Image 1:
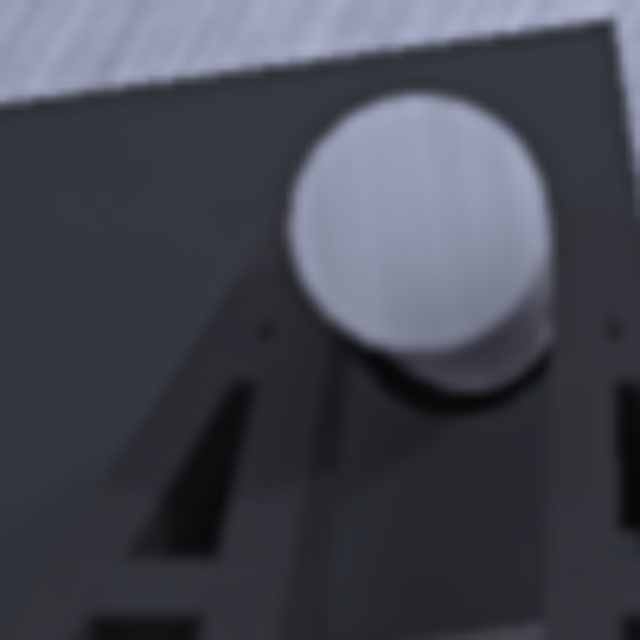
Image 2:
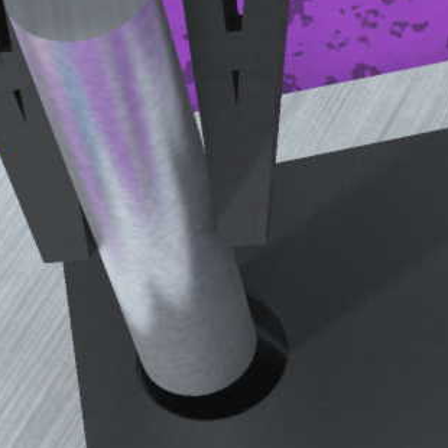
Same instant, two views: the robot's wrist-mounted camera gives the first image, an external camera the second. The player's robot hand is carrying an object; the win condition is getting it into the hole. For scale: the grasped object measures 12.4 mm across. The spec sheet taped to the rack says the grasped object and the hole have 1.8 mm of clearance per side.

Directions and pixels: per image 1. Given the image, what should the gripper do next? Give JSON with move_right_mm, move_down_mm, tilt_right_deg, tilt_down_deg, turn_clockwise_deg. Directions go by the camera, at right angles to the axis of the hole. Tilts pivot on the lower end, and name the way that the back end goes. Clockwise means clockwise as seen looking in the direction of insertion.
{"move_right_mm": -1.3, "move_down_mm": 0.0, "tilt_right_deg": 0, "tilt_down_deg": 0, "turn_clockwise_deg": 0}

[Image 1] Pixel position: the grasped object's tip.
(470, 303)

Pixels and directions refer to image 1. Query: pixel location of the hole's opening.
(453, 305)

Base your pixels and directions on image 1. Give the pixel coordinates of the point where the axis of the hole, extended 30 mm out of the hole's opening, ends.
(428, 272)

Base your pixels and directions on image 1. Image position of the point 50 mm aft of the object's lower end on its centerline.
(428, 236)

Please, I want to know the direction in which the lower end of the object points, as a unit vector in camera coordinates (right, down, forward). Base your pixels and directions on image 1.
[0.00, 0.19, 0.98]

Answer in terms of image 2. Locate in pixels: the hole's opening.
(213, 352)

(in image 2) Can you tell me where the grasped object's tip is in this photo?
(198, 344)

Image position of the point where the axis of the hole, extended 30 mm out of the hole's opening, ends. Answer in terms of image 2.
(161, 189)

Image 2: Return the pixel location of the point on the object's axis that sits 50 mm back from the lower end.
(98, 42)

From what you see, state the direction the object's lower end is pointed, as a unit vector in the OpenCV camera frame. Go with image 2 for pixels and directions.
[0.05, 0.52, 0.85]

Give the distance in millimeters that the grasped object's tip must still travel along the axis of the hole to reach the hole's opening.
2 mm

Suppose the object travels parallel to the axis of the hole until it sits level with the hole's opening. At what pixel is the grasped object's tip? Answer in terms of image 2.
(201, 353)

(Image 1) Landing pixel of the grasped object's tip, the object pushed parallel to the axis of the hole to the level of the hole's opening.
(471, 305)
